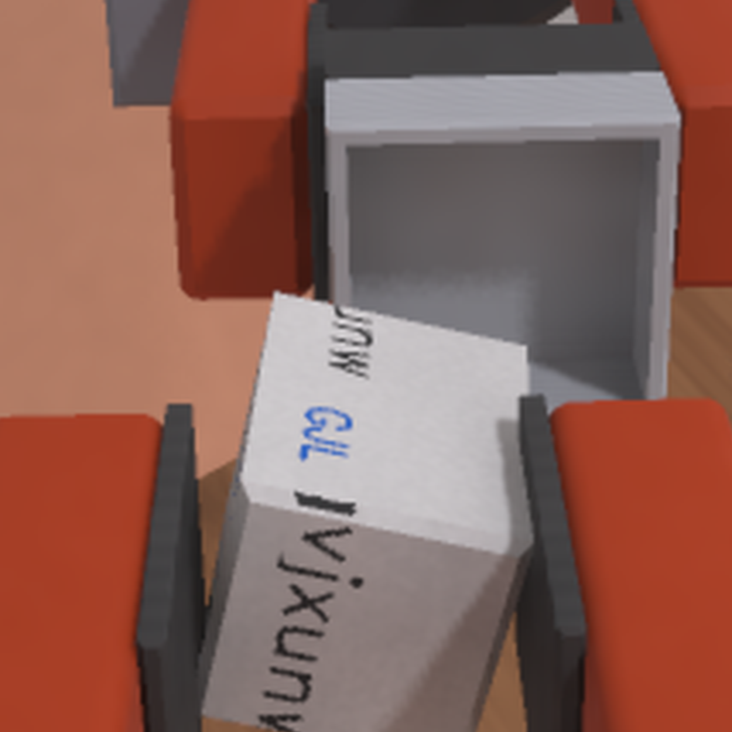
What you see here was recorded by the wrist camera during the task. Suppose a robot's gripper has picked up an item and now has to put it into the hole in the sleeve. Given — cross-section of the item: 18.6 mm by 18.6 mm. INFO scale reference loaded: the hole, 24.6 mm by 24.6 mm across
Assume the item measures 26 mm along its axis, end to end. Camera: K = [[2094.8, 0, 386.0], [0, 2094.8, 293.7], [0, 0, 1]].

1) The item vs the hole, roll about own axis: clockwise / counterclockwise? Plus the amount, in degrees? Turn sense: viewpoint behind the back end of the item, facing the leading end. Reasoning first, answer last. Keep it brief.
Across its leading end, its midline runs from (262, 397) to (484, 444)
Matched to the hole, that would run from (260, 420) to (487, 421)
So it's rolled about 14° clockwise
=> 14° clockwise

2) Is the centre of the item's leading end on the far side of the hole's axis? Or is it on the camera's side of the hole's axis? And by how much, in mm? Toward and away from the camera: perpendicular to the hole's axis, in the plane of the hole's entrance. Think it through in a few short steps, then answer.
Leading end at (373, 420), hole at (501, 282)
Gap along the axis ≈ 17.1 mm
Pushed straight in, it lands at (369, 314)
Its miss has a component of 19.2 px away from the camera
Scale that way ≈ 10.98 px/mm
Offset = 19.2 / 10.98 = 1.7 mm
=> 1.7 mm to the far side

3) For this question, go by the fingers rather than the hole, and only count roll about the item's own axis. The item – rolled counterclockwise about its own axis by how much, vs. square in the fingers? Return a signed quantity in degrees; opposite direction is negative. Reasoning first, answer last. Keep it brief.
Across its leading end, its midline runs from (262, 397) to (484, 444)
Square in the fingers, that would run from (260, 420) to (487, 421)
So it's rolled about 14° clockwise
=> -14

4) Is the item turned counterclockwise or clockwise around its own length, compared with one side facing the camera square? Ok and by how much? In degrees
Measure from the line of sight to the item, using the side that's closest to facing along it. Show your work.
Across its leading end, its midline runs from (262, 397) to (484, 444)
Square to the camera, that would run from (260, 411) to (487, 430)
So it's rolled about 9° clockwise
=> 9° clockwise

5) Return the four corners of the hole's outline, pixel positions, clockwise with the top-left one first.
(346, 145), (660, 137), (647, 410), (353, 418)

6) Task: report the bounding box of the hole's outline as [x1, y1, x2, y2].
[346, 137, 660, 418]

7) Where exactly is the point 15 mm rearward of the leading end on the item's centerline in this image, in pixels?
(364, 535)

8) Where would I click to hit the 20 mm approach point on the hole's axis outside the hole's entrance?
(522, 405)

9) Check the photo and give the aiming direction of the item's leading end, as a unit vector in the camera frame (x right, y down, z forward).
[0.04, -0.46, 0.89]

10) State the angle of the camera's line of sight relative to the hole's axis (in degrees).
27

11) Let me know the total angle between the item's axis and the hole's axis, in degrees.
4
